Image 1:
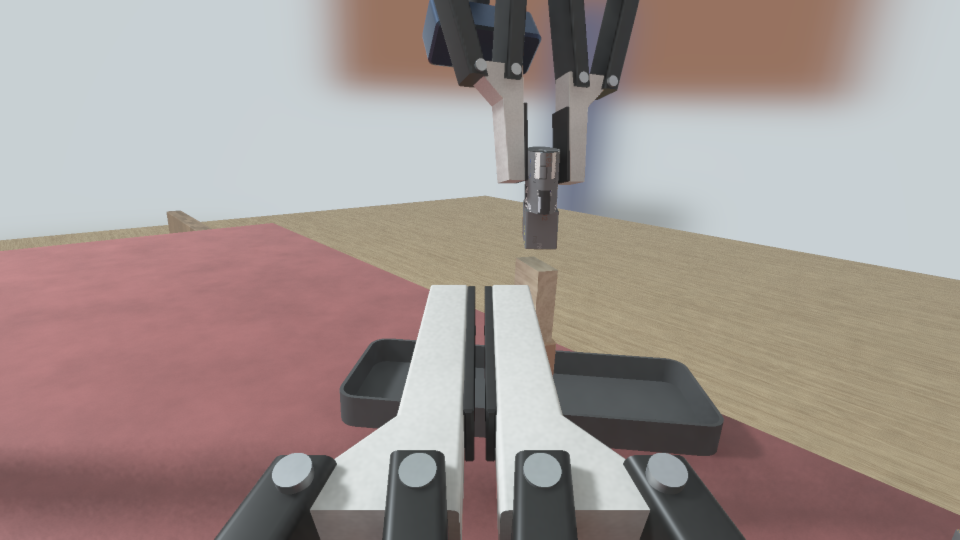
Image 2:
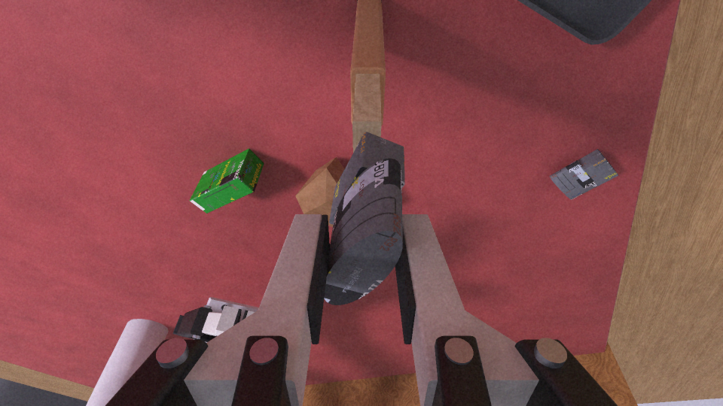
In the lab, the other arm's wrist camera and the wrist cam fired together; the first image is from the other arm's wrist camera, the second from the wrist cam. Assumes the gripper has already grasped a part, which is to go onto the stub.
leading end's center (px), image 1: (538, 241)
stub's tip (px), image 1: (536, 263)
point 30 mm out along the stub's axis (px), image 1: (541, 198)
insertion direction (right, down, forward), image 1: [-0.04, 0.96, 0.29]
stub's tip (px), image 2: (366, 149)
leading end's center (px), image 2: (367, 168)
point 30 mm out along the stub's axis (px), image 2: (365, 211)
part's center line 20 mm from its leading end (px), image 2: (363, 213)
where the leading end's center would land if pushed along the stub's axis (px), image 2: (367, 149)
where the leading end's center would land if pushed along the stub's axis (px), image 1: (536, 263)
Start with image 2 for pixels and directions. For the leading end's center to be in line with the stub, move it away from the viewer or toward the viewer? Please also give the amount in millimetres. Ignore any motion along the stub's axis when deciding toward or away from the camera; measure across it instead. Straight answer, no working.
away, 0.2 mm
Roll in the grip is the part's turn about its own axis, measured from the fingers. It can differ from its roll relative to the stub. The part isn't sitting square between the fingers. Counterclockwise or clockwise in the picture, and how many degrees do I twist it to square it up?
Counterclockwise, 23.2°
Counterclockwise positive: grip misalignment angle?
-23.2°
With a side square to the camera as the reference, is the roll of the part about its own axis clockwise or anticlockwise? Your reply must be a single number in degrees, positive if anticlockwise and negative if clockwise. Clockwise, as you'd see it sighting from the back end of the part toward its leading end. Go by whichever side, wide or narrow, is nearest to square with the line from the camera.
-20.2
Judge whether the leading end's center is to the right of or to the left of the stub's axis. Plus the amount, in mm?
right, 0.4 mm
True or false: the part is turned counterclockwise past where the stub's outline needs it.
False
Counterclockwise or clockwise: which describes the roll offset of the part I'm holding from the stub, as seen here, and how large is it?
Clockwise, 23.3°.
